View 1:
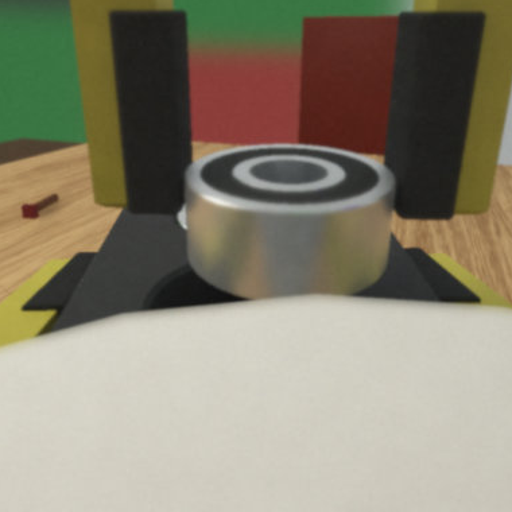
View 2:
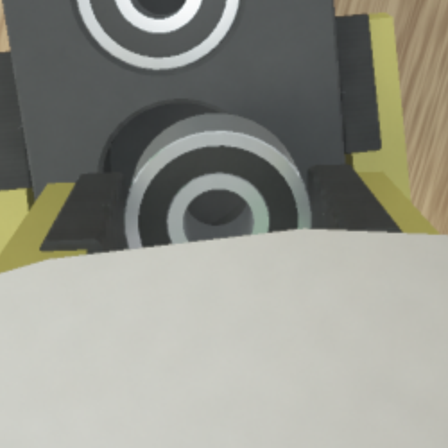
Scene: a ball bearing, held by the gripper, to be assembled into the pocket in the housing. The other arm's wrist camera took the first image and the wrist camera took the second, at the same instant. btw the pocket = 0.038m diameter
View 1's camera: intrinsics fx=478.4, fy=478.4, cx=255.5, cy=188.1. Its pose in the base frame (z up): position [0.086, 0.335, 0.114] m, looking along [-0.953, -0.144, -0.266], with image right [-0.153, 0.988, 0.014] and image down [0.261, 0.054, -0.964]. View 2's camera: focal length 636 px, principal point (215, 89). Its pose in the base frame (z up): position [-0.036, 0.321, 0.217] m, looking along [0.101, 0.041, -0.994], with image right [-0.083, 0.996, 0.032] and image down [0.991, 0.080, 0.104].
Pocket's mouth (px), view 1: (244, 301)
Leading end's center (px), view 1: (286, 247)
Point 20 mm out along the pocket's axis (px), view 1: (243, 209)
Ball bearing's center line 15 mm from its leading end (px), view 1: (288, 172)
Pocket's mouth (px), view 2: (181, 180)
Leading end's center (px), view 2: (215, 195)
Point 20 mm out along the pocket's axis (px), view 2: (178, 212)
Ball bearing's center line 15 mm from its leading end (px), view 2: (218, 222)
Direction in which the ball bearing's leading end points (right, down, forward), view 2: [-0.03, -0.19, 0.98]
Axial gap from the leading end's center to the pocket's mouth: 12.0 mm
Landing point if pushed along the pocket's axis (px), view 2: (214, 177)
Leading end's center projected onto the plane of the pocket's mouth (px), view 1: (284, 301)
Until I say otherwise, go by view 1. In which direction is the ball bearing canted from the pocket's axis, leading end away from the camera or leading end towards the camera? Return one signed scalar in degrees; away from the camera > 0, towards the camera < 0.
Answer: 0
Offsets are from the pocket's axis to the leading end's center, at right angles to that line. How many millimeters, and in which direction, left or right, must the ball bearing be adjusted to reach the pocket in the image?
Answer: 8.0 mm, left
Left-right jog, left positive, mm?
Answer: 8.0 mm
